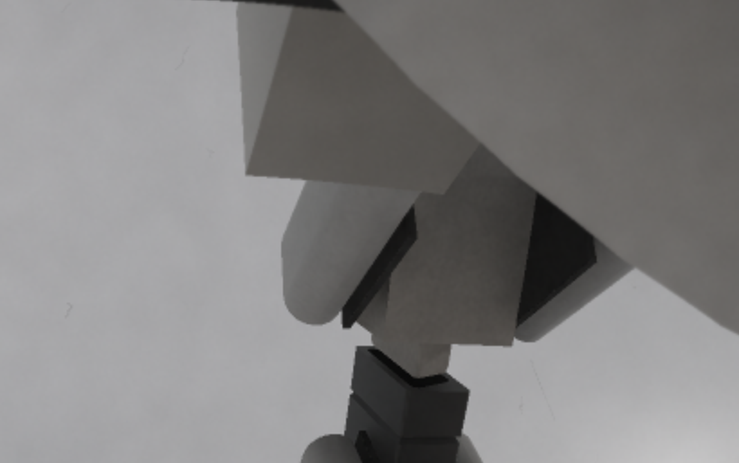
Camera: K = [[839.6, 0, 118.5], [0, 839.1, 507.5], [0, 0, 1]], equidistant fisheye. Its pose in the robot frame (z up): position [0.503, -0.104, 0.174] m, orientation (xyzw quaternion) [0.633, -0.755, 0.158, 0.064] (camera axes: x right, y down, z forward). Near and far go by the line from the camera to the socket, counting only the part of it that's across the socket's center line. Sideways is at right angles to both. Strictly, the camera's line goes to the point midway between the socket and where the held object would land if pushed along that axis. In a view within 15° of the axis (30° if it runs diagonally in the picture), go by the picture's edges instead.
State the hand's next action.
It's lined up and straight, so guide it straight in.
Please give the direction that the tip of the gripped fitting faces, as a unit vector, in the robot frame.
[-0.81, 0.00, -0.59]
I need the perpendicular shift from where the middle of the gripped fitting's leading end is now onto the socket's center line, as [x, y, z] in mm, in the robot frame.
[0.0, 0.0, 0.0]
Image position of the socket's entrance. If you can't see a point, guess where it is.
(410,367)
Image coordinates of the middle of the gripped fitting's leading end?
(411,360)
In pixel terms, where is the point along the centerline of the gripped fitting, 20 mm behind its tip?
(430,218)
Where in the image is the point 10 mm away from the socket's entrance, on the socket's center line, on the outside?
(420,298)
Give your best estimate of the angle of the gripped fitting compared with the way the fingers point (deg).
53°
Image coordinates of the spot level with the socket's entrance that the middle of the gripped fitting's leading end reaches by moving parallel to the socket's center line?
(410,367)
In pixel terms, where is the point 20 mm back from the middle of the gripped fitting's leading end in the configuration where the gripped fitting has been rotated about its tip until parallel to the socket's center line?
(430,218)
